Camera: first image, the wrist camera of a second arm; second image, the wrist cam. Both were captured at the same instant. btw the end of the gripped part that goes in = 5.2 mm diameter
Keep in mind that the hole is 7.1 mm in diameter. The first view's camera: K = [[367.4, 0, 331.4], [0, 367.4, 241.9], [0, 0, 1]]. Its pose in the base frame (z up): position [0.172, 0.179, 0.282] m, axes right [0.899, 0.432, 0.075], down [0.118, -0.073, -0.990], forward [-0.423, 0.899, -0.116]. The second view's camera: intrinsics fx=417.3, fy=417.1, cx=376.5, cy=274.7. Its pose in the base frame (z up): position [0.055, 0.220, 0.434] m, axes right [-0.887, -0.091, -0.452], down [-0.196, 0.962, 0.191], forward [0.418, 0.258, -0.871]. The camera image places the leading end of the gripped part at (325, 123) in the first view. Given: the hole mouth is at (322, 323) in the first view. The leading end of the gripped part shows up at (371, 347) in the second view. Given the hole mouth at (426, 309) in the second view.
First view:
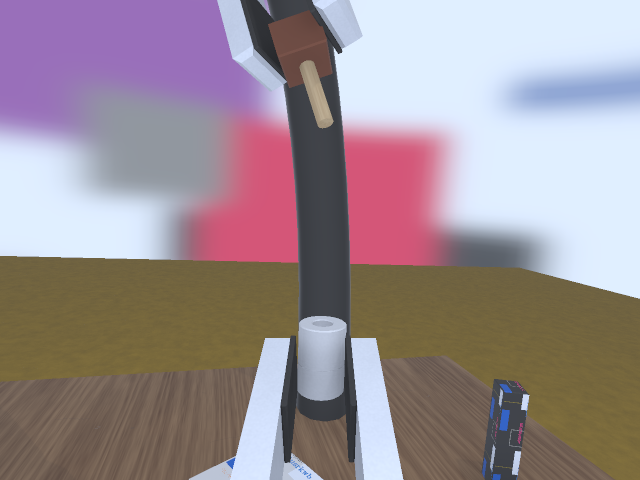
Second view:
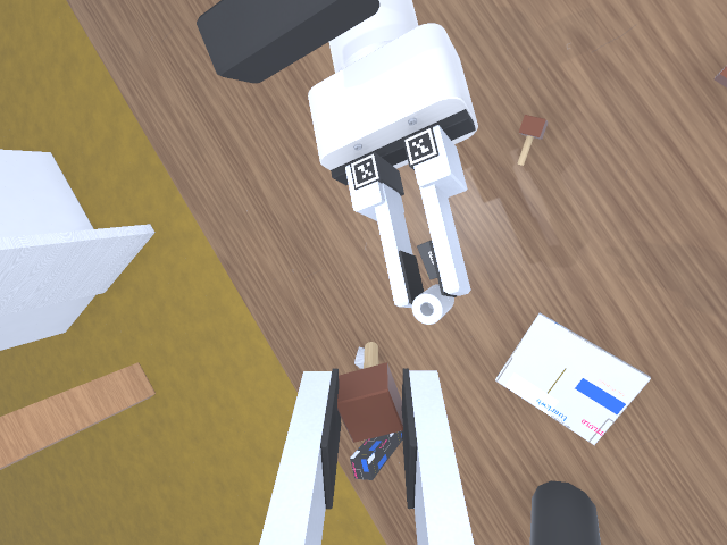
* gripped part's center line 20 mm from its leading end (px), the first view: (308, 72)
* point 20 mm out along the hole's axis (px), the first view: (324, 266)
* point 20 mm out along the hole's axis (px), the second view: (413, 320)
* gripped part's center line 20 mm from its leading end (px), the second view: (370, 382)
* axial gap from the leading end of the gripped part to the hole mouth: 66.6 mm
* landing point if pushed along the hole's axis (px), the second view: (427, 303)
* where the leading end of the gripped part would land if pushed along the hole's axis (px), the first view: (318, 325)
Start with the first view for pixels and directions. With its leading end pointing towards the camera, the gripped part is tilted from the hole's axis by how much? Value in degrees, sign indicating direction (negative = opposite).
21.3
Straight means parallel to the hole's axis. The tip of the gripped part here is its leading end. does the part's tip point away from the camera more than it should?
no
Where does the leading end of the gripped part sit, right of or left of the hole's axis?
left
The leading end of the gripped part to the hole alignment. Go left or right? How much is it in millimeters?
1.5 mm right
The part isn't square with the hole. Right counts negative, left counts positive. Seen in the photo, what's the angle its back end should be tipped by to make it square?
-17.9°
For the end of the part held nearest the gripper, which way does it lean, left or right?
left
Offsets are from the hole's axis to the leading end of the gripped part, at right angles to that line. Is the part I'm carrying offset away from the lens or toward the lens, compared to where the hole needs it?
It's offset toward the lens.
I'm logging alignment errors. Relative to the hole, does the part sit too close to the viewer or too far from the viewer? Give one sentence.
It sits too close to the viewer.
